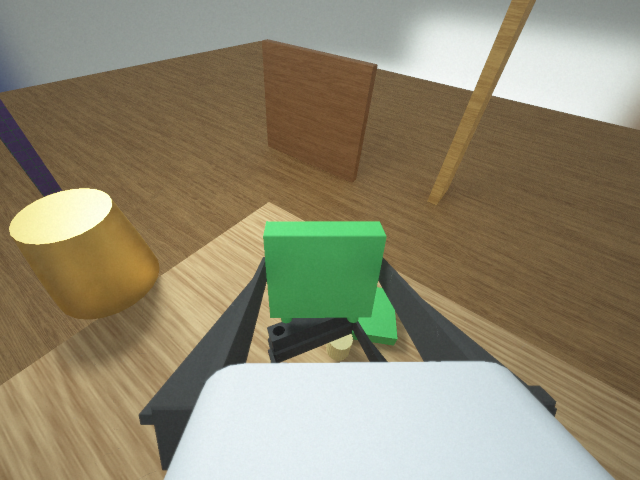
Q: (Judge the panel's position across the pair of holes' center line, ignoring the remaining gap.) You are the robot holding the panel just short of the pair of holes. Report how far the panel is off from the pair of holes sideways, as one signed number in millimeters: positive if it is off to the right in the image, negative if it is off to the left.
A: +7.5 mm
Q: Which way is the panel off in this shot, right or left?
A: It's off to the right.
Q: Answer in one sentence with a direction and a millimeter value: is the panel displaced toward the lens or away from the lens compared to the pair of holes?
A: It is displaced 4.2 mm toward the lens.
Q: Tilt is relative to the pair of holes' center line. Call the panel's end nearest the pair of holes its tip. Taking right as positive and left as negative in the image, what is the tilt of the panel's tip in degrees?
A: -5°
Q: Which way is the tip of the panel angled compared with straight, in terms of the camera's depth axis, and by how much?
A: Away from the camera, 2°
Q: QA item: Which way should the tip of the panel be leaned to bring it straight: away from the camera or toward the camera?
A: The tip should be leaned 2° toward the camera.
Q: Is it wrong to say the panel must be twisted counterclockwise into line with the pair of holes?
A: No
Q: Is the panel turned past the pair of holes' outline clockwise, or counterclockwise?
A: clockwise
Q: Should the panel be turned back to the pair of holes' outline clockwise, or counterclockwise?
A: counterclockwise
